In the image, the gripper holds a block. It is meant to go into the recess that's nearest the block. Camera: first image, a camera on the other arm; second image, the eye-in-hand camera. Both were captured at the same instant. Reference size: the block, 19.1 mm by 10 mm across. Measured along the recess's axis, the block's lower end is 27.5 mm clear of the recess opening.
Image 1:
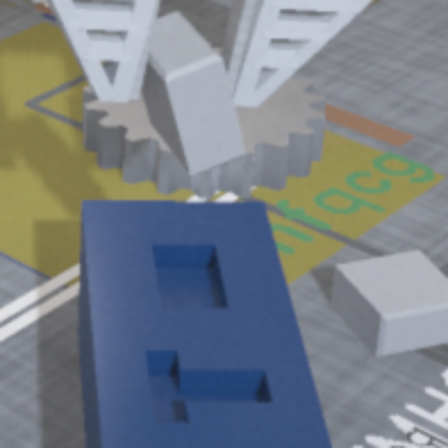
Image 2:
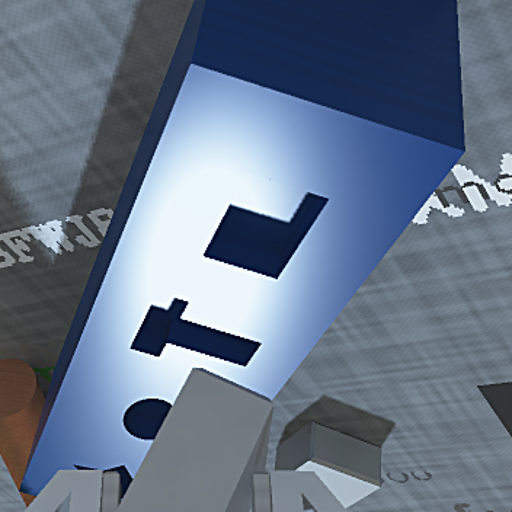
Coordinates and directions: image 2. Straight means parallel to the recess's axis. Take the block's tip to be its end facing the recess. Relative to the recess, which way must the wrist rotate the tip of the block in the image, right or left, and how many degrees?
Left, 17 degrees

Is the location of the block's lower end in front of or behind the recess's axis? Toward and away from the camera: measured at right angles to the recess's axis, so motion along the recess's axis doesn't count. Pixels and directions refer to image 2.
behind

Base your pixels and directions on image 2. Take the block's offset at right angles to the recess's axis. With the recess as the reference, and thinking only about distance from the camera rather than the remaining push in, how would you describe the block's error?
Further from the camera than the target

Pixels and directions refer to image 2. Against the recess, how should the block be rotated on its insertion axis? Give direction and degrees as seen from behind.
Clockwise 16°

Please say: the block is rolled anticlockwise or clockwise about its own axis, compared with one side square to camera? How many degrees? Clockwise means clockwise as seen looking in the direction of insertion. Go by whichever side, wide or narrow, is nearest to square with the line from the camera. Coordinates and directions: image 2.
10 degrees anticlockwise

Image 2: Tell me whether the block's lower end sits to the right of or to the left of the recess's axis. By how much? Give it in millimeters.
0.5 mm left

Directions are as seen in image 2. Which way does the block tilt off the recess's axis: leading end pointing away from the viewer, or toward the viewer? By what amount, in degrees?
1 degree toward
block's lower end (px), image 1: (198, 142)
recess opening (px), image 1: (188, 275)
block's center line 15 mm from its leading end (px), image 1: (178, 68)
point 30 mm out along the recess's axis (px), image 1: (198, 124)
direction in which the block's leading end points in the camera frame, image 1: [0.27, 0.82, 0.50]
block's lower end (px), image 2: (232, 418)
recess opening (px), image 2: (262, 229)
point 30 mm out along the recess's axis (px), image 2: (234, 433)
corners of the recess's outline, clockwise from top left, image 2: (246, 172), (329, 198), (277, 279), (202, 256)
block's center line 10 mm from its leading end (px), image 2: (196, 493)
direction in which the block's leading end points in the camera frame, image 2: [0.45, -0.63, 0.63]
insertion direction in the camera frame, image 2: [0.18, -0.69, 0.71]
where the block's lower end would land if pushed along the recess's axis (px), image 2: (258, 234)
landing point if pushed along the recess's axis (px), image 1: (189, 279)
